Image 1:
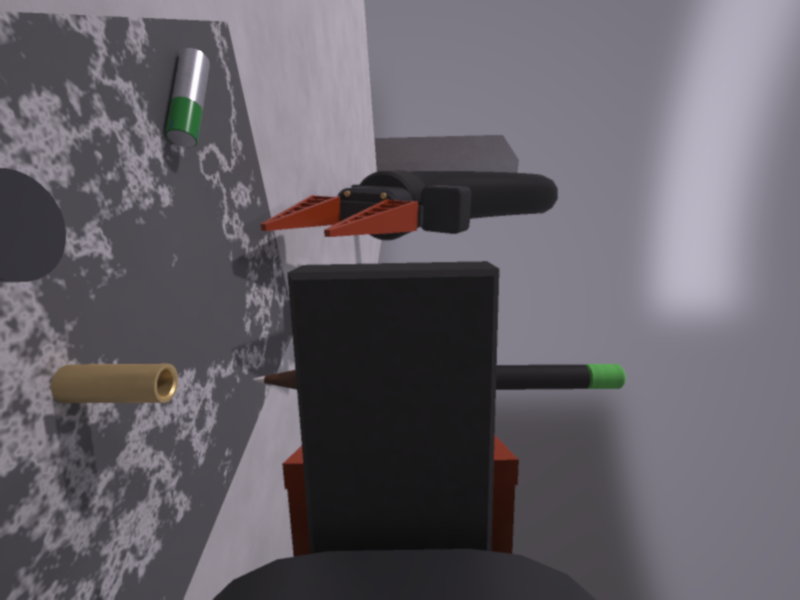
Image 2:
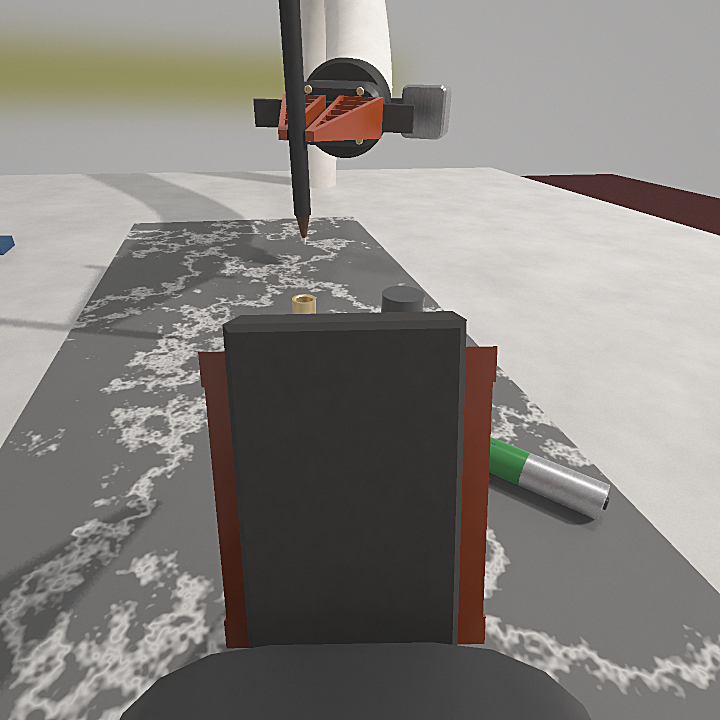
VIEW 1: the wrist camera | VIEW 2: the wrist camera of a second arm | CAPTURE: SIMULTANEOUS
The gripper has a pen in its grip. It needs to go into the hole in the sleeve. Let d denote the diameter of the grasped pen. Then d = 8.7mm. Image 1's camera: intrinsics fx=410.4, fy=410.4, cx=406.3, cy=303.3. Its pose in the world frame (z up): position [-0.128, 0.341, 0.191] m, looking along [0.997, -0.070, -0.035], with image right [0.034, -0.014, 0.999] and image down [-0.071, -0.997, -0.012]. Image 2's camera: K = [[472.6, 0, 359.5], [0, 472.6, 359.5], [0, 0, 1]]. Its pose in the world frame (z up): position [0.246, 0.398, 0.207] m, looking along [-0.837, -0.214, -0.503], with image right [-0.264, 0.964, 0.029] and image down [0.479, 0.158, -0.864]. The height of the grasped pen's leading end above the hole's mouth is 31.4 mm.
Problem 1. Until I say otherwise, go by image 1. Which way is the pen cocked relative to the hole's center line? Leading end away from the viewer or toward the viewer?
Toward
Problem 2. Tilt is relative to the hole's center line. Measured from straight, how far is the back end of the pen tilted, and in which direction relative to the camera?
3°, away from the camera
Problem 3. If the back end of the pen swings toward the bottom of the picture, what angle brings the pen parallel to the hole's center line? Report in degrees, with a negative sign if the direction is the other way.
0
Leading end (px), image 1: (253, 379)
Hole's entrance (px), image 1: (166, 383)
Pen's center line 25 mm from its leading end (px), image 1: (325, 379)
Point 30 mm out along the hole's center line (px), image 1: (250, 382)
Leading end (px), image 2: (304, 244)
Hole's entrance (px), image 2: (303, 298)
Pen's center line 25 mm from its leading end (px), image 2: (301, 196)
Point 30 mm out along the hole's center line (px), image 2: (302, 246)
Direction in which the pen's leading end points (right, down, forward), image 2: [0.00, 0.84, 0.55]
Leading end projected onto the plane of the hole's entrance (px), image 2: (306, 298)
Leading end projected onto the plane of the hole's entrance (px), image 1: (165, 380)
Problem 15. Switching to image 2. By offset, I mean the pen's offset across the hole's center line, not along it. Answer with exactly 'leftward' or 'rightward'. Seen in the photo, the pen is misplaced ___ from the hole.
rightward
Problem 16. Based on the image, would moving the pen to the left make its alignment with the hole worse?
No
